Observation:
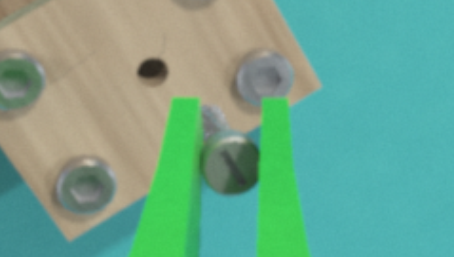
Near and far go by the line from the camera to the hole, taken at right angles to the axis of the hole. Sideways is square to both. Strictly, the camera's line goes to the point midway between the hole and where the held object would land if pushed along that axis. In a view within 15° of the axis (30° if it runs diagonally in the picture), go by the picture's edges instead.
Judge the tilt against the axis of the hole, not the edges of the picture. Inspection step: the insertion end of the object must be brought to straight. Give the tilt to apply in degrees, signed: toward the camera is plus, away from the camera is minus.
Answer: 7.3°

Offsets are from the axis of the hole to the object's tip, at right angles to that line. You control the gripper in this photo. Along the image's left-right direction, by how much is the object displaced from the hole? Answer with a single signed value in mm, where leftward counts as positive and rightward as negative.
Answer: -3 mm

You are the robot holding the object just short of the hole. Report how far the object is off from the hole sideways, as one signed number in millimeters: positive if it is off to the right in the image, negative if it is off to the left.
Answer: +3 mm

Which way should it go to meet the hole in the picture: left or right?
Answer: Left
